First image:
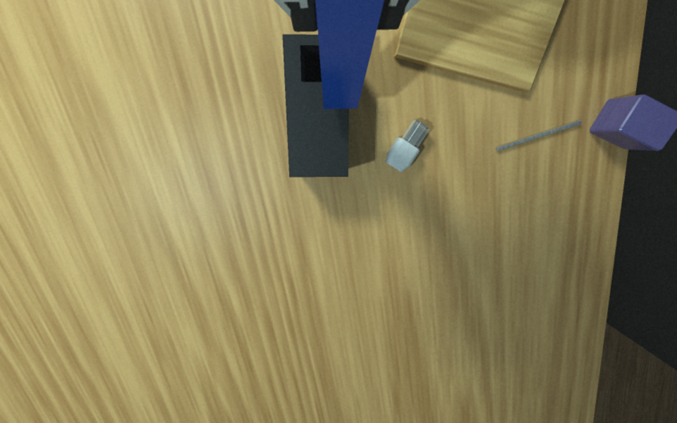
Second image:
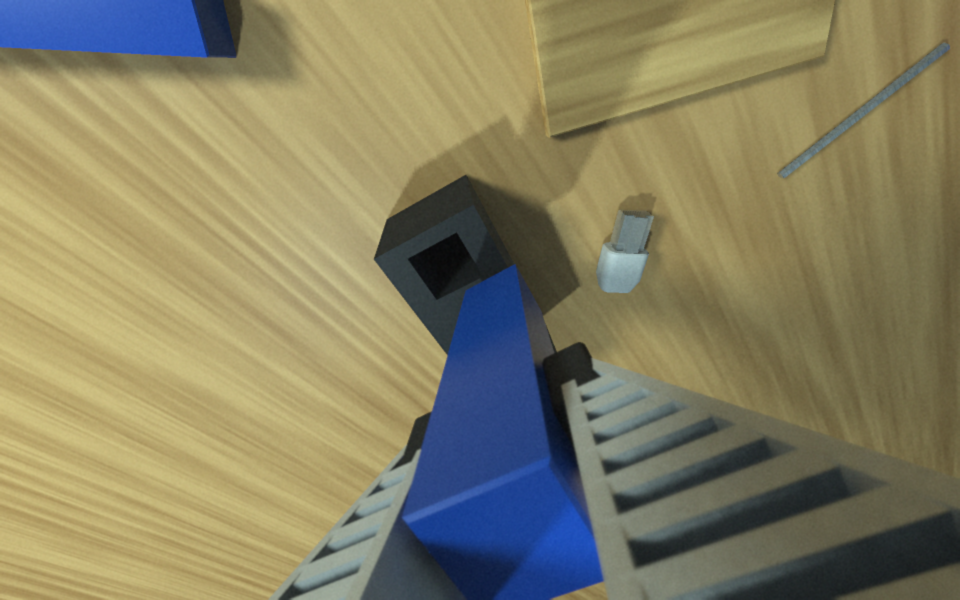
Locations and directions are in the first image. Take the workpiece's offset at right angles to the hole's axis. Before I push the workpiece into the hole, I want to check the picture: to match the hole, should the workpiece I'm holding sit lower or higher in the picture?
higher
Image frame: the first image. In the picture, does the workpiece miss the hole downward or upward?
It misses downward in the picture.
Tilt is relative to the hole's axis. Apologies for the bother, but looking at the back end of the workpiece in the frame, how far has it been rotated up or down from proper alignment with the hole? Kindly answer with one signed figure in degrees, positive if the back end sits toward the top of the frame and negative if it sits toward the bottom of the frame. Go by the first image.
+16°
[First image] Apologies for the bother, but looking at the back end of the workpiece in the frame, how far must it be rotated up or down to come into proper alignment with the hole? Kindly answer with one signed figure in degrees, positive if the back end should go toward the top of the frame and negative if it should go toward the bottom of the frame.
-16°
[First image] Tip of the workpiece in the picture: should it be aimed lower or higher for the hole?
higher
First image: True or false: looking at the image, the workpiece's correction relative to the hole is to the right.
False
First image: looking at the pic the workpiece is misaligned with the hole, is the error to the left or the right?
to the right
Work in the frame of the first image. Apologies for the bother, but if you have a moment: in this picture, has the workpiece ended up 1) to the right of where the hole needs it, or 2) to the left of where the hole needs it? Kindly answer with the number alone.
1
